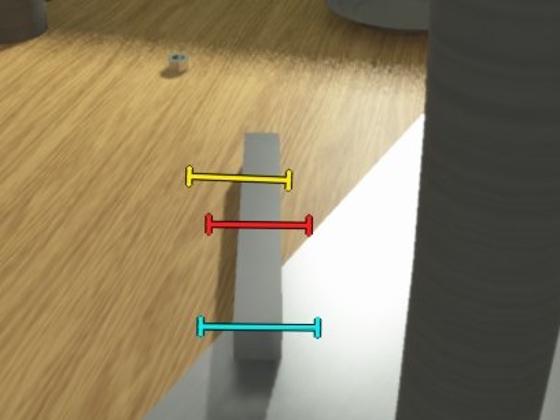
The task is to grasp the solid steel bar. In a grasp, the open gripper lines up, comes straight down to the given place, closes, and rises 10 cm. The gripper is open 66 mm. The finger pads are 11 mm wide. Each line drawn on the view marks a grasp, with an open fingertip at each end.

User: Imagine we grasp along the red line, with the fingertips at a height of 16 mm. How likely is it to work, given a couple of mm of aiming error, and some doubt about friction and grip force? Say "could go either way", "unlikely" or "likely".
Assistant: likely
